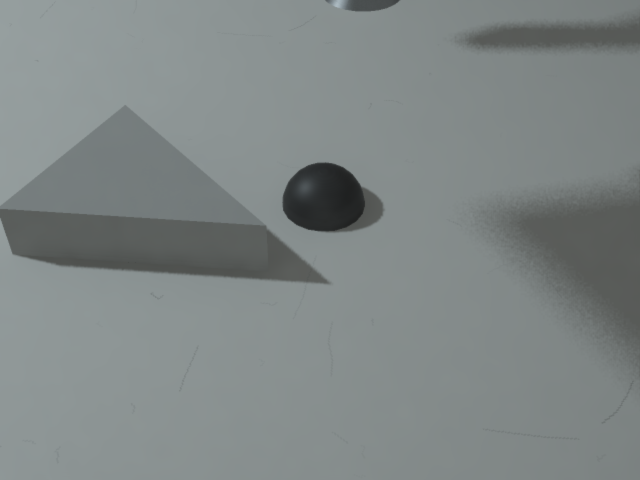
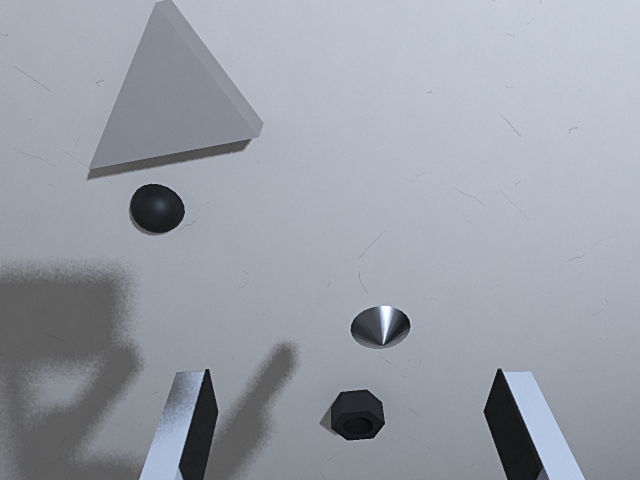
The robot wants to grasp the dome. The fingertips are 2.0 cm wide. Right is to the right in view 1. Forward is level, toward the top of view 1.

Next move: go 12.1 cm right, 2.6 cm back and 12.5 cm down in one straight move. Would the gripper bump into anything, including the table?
No.
